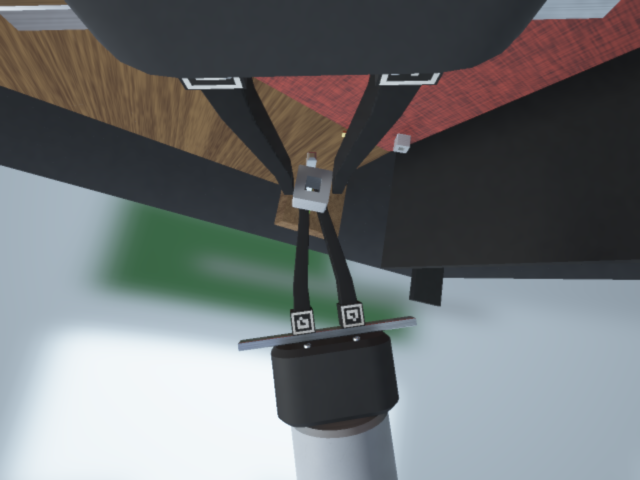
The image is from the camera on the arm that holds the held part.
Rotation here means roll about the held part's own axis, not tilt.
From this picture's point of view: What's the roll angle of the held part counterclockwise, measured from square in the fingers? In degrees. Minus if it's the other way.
-11

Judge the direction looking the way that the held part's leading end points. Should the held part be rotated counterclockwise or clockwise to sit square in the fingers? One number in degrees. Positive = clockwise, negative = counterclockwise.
-11

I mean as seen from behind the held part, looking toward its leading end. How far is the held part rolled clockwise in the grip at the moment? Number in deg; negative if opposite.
11

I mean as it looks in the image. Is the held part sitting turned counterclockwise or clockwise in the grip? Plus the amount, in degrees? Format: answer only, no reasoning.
11° clockwise
